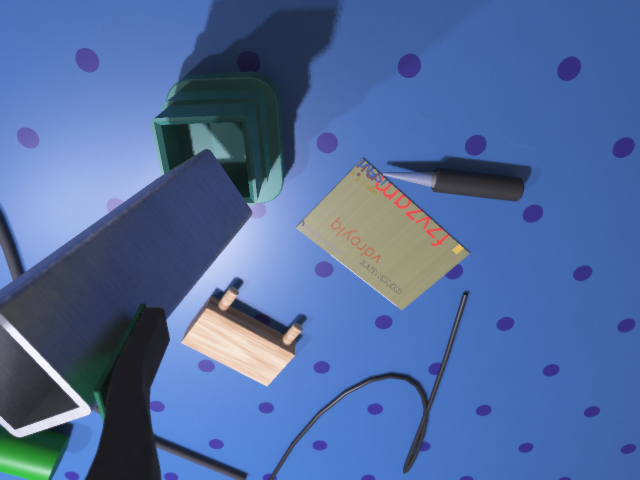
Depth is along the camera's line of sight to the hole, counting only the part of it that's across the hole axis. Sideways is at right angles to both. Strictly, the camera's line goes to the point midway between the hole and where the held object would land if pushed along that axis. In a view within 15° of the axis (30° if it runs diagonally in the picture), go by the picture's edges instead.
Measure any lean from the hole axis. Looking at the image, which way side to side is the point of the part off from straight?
Right

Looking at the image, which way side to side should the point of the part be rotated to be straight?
Left

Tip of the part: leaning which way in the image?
Right

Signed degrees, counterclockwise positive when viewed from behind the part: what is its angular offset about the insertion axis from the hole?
+29.8

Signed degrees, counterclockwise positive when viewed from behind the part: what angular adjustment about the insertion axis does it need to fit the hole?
-29.8

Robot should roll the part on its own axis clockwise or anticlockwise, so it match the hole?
clockwise

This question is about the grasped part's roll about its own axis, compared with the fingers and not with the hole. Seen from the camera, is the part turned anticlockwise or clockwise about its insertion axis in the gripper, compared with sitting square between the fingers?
Anticlockwise

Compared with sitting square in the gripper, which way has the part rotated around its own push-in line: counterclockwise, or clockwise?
It has rotated counterclockwise, by 32.0 degrees.

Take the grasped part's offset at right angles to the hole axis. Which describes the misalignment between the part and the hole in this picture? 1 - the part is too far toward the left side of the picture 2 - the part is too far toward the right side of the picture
2

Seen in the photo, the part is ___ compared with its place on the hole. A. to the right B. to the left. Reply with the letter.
A

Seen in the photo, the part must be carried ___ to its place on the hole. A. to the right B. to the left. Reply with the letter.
B

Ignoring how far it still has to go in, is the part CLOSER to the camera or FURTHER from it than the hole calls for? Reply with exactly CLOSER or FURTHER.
FURTHER

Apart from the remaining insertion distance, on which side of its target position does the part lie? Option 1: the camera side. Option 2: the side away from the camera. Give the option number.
2

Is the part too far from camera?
Yes

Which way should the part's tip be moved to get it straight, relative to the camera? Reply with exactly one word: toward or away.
away

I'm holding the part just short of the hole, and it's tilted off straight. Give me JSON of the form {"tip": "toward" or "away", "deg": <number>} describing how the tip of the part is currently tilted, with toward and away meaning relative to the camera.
{"tip": "toward", "deg": 8.3}

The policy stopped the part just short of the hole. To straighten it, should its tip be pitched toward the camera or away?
Its tip should be pitched away from the camera.
